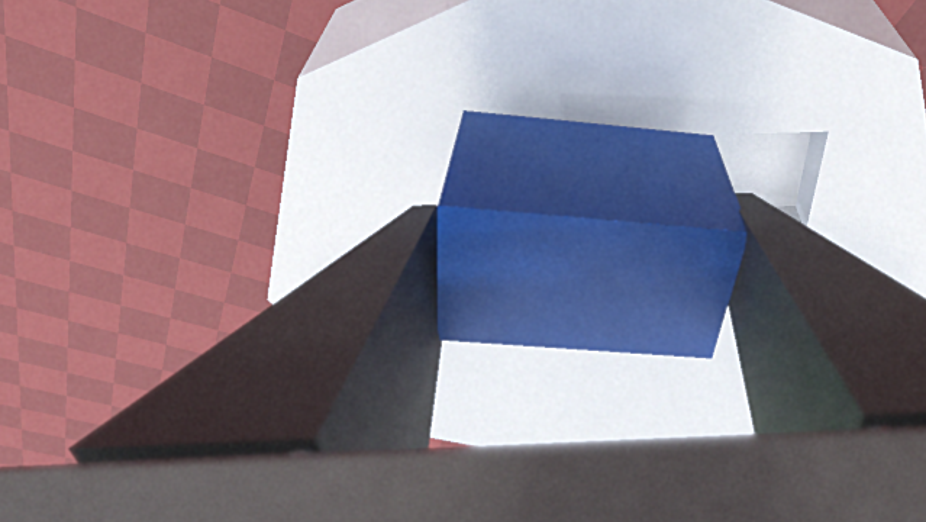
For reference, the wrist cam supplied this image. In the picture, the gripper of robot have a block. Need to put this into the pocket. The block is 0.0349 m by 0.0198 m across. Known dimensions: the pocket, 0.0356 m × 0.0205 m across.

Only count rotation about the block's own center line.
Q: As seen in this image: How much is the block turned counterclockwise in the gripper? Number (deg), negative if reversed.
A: -8.4
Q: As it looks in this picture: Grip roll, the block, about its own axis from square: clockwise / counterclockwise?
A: clockwise
